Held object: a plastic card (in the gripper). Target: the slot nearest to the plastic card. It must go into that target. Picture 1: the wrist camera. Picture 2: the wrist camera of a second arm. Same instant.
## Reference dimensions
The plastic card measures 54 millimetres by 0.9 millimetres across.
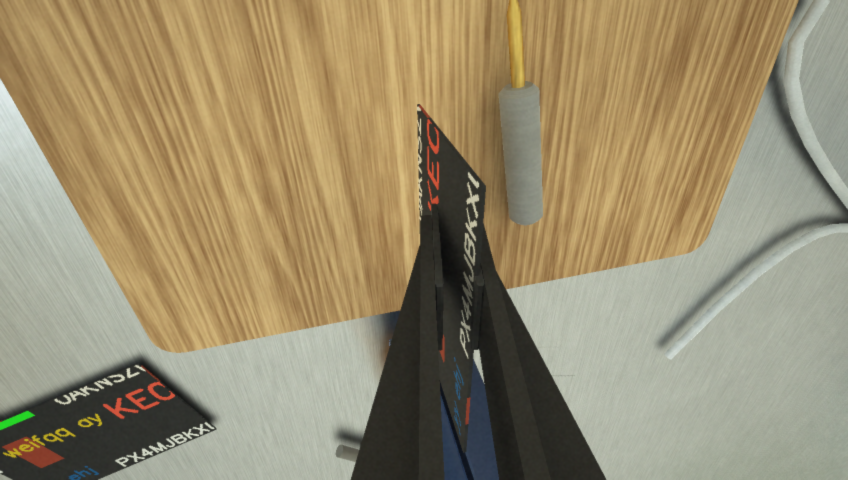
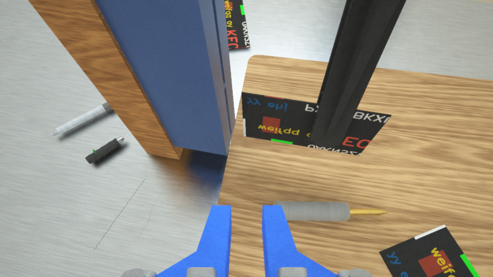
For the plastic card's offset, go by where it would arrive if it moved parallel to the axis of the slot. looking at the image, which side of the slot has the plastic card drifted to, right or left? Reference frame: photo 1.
left

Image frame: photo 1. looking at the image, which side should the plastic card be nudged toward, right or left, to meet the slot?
right

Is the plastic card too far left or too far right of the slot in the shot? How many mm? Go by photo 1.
Left, 2 mm

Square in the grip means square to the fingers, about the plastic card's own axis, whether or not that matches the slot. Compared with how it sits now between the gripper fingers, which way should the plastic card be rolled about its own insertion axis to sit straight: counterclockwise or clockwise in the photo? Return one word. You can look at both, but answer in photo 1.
clockwise

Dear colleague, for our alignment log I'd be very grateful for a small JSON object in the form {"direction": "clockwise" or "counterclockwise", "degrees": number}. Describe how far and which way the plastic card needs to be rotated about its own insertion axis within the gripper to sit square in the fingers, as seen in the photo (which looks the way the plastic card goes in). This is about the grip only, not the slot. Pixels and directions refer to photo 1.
{"direction": "clockwise", "degrees": 13}

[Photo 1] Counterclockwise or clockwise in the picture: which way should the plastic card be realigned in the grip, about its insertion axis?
clockwise

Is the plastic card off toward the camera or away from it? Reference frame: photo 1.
away
